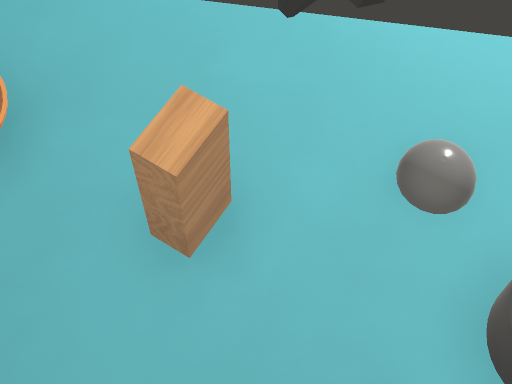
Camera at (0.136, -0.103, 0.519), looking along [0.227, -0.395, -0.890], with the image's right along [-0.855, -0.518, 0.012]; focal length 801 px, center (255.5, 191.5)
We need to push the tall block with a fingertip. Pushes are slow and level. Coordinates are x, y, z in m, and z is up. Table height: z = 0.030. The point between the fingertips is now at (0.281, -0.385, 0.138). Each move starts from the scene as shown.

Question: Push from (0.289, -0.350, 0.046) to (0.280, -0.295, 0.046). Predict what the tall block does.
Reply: It slides, and turns clockwise by about 15° (seen from above).

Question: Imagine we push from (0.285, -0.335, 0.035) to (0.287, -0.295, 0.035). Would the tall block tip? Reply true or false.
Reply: false

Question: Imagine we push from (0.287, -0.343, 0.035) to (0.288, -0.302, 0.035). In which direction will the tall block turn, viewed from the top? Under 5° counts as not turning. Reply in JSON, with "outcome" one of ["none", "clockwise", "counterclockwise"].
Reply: {"outcome": "none"}
